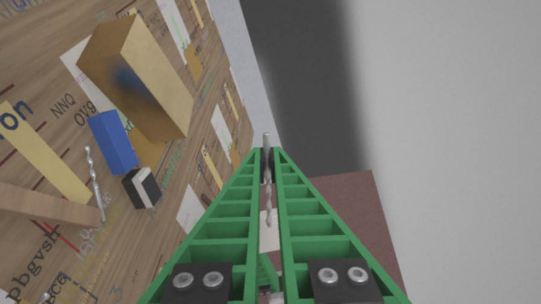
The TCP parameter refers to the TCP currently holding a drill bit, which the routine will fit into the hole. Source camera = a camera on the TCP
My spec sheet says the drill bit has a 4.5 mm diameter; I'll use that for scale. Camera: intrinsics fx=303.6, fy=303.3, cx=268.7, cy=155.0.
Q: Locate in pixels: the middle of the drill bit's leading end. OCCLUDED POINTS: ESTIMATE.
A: [269, 226]
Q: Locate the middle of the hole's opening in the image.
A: [267, 212]
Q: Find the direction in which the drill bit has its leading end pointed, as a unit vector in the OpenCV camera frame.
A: [0.02, 0.93, 0.36]
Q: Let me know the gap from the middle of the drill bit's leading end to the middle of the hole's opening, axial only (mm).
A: 2.5
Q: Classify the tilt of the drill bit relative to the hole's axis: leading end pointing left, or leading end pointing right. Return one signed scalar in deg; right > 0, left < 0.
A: -10
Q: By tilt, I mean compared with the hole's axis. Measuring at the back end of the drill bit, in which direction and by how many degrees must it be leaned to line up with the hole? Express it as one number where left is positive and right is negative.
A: +10°
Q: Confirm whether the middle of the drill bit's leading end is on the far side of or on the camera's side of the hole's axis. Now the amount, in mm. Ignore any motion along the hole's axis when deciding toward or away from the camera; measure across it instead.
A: 32.3 mm to the camera's side
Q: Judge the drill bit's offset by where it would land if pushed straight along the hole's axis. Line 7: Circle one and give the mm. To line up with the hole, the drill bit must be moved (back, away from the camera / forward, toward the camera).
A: Back, away from the camera, 32.3 mm
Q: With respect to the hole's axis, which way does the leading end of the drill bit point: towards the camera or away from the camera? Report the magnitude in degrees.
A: 12° away
